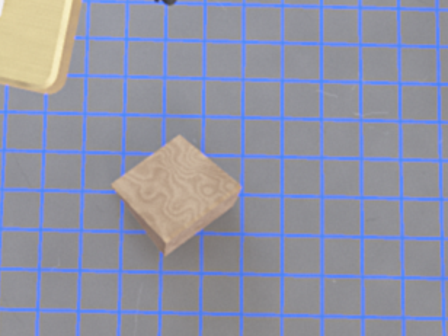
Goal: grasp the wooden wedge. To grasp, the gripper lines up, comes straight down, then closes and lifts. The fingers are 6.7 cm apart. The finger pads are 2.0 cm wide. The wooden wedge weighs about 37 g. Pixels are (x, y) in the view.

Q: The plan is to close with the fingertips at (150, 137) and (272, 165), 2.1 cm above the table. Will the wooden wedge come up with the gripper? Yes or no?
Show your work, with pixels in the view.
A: Way in: clear.
The fingers overlap it by 1.1 cm from their tips.
They meet a corner or a slope.
That's too steep for friction to hold.
Answer: No
